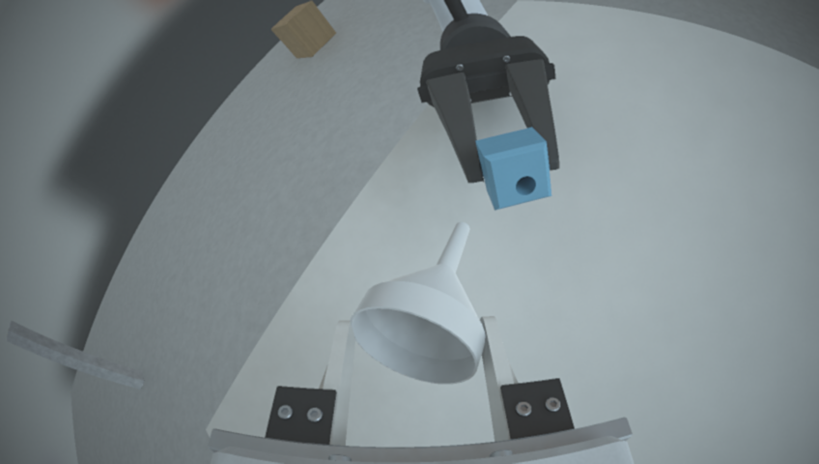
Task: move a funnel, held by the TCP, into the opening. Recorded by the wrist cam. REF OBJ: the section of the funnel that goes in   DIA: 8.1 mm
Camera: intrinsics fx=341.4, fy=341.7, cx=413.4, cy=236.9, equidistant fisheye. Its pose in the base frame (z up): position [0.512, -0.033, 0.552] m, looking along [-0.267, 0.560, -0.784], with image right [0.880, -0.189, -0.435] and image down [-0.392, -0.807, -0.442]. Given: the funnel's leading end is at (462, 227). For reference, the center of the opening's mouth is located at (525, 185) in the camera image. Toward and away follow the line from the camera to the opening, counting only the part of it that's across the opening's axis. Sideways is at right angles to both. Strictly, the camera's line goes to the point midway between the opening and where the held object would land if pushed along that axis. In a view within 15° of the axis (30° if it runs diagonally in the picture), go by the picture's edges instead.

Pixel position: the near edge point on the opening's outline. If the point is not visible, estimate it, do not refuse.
(522, 176)

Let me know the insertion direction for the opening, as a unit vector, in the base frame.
[0.00, 0.93, -0.37]

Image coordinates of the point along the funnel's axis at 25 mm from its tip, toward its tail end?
(446, 267)

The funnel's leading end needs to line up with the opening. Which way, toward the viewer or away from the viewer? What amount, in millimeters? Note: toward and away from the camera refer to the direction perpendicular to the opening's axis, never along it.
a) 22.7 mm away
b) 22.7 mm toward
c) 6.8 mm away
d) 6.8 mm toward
d

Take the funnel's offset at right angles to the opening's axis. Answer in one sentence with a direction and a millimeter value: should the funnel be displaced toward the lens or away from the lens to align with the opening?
It should be displaced 6.8 mm toward the lens.

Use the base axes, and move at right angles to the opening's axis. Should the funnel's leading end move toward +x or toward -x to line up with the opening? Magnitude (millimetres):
32.4 mm +x

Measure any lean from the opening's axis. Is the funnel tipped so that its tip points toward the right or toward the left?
Its tip points toward the right.

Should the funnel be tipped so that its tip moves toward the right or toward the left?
Its tip should move toward the left.

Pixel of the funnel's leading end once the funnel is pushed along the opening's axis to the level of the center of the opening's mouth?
(462, 226)

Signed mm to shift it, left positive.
-32.2 mm

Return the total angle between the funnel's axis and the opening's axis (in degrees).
22
